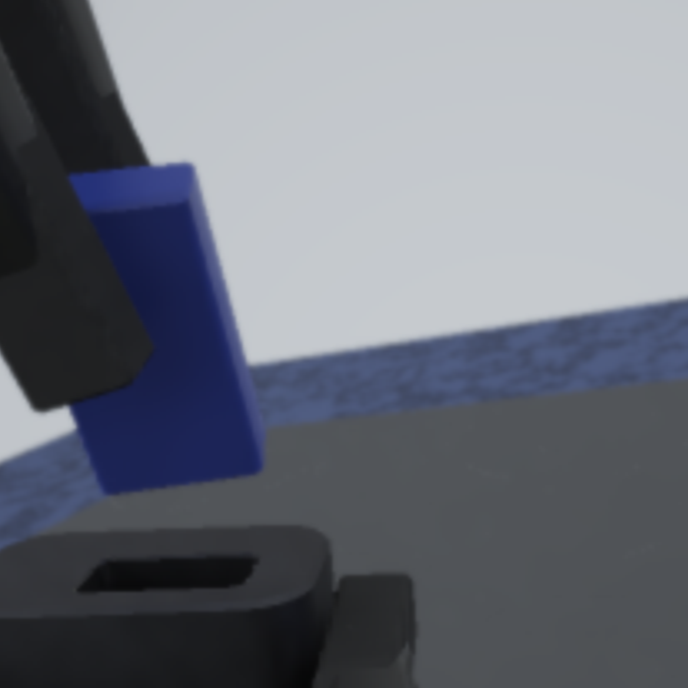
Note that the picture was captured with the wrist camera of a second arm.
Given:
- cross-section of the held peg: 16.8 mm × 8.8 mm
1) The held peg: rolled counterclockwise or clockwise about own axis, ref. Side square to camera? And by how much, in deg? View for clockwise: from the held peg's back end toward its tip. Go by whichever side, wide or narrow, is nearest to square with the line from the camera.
clockwise, 15 degrees
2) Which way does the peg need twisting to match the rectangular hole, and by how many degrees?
Clockwise, 6°
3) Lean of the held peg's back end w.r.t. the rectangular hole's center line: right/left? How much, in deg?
left, 9 degrees
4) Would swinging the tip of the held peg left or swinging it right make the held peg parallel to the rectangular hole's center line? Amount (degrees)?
left, 9 degrees
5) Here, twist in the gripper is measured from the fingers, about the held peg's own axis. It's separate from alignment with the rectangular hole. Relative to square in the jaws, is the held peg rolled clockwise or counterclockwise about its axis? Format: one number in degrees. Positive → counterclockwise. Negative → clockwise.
5
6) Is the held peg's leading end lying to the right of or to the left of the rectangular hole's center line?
right
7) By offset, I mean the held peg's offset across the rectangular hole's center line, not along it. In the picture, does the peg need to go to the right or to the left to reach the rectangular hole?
It needs to go to the left.
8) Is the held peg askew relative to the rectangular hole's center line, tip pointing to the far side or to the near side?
far side
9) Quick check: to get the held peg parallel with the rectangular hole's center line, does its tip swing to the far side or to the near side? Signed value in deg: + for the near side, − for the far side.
20
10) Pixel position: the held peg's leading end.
[186, 461]
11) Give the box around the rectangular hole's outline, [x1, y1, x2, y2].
[70, 552, 260, 592]
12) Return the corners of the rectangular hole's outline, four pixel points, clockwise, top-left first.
[102, 558], [260, 552], [242, 586], [70, 592]
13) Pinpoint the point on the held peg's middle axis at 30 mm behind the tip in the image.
[99, 199]
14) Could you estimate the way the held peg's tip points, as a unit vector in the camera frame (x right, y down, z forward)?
[0.07, 0.77, 0.64]
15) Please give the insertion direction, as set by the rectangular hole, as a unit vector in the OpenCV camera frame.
[0.03, 0.95, 0.30]
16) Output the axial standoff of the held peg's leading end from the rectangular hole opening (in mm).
12.0 mm
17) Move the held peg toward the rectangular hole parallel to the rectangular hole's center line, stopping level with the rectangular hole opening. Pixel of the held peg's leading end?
[199, 566]
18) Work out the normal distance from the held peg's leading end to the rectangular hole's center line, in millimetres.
3.1 mm
